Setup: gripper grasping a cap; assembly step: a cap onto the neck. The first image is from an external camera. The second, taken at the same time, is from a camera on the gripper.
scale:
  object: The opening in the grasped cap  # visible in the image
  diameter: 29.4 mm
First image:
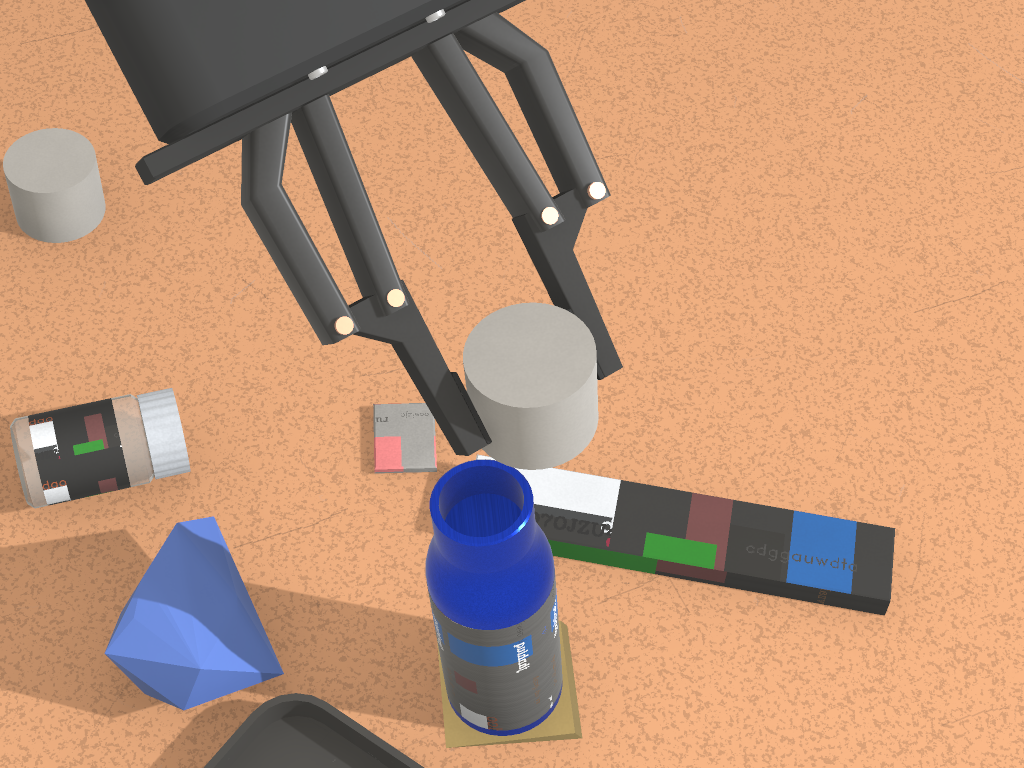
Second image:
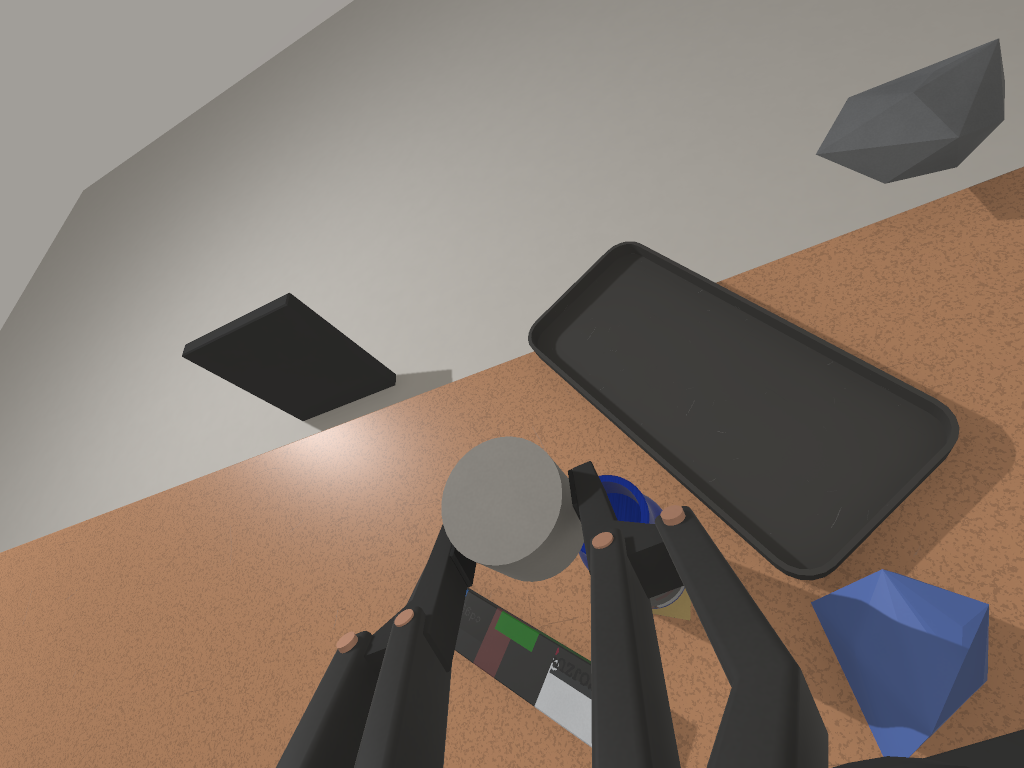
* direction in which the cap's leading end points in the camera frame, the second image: [0.36, 0.47, 0.81]
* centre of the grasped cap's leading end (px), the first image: (534, 417)
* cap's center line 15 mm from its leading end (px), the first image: (531, 383)
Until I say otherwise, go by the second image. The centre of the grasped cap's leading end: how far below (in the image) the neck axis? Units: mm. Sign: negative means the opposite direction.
+6.0
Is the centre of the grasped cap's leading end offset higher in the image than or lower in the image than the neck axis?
lower
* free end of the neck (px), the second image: (605, 515)
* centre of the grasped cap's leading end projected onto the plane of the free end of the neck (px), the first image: (538, 465)
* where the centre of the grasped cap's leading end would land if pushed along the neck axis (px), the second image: (553, 538)
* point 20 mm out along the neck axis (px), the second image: (592, 498)
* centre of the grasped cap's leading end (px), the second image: (532, 522)
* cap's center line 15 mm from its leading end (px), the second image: (515, 509)
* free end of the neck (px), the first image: (481, 500)
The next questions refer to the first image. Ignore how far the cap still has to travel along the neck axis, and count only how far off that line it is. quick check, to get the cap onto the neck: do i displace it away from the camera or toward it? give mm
toward the camera, 9.8 mm
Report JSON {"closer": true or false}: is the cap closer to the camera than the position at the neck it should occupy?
{"closer": false}
